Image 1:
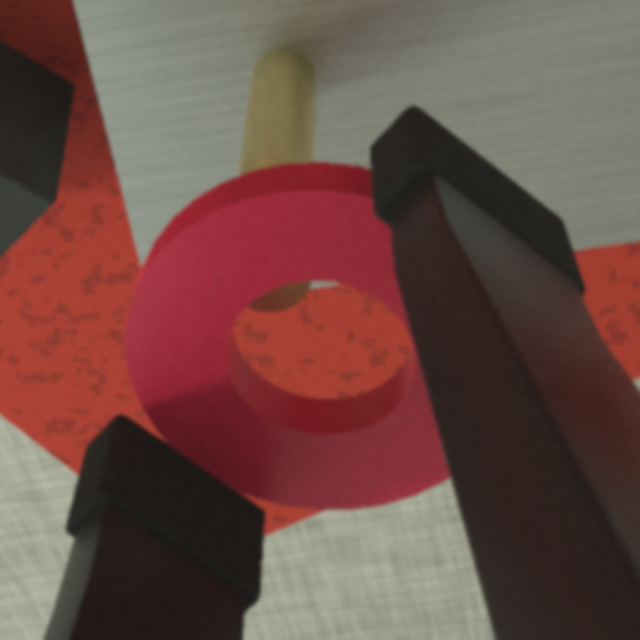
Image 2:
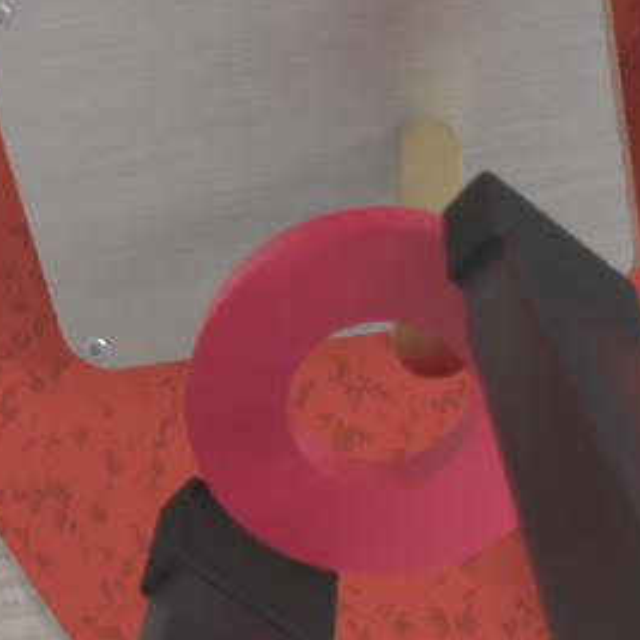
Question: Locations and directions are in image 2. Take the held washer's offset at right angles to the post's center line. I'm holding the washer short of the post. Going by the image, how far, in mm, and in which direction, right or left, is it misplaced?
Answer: 6.6 mm, left

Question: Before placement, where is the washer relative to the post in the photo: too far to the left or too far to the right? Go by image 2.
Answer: It's too far to the left.

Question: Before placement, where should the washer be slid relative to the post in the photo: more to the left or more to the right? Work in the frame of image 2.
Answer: It should be slid more to the right.

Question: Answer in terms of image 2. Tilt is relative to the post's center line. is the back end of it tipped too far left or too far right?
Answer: right

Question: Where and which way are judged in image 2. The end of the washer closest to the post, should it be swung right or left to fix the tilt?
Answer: It should be swung right.

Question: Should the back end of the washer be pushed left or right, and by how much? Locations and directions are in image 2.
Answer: Left, 3.2°

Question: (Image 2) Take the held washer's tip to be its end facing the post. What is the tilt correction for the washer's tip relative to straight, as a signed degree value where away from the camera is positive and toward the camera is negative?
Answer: -3.7°

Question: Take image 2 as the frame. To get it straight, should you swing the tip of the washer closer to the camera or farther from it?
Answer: closer

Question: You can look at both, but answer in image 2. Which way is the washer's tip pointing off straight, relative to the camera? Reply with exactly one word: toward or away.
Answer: away

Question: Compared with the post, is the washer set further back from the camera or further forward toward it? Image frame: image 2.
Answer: Further forward
